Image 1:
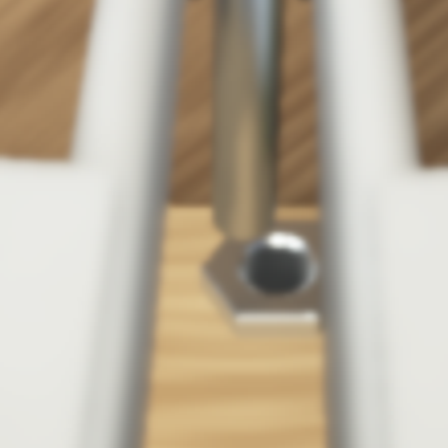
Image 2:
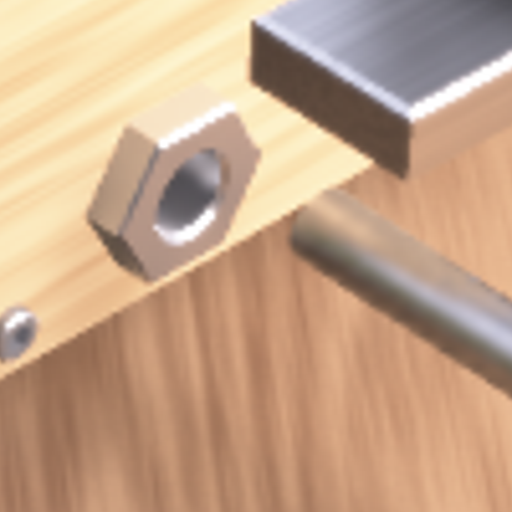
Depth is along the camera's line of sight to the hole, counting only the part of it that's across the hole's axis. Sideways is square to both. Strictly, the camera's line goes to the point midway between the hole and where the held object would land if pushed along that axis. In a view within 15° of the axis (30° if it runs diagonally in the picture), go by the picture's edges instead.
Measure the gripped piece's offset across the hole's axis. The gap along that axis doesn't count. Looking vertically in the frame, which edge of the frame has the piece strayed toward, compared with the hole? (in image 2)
The top edge
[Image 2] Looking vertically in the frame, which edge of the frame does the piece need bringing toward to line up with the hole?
The bottom edge
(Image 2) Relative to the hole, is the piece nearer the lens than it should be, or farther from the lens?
Farther
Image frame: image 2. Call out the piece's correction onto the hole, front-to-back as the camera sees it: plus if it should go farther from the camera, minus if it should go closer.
-1 mm
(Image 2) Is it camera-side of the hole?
No.
